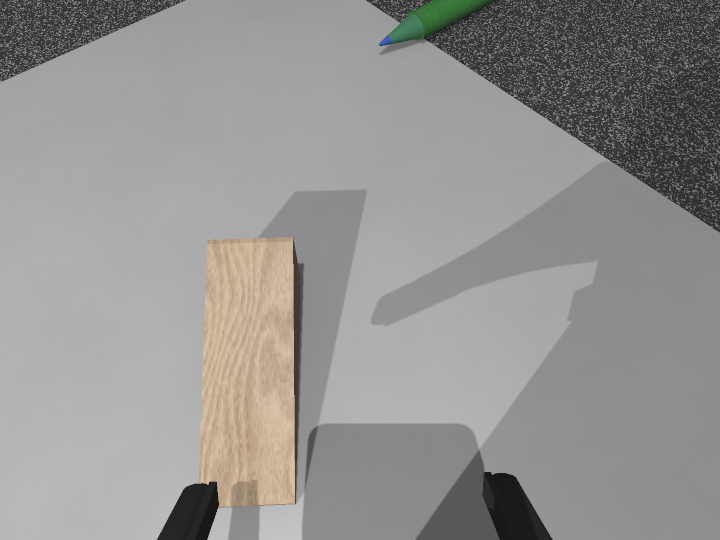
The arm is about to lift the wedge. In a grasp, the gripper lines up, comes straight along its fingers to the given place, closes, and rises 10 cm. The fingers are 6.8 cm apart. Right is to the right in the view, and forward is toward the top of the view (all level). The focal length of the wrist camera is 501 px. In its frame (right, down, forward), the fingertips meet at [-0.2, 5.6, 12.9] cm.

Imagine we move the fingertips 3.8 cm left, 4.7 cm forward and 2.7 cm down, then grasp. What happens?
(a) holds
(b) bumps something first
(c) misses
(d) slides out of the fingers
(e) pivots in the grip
c
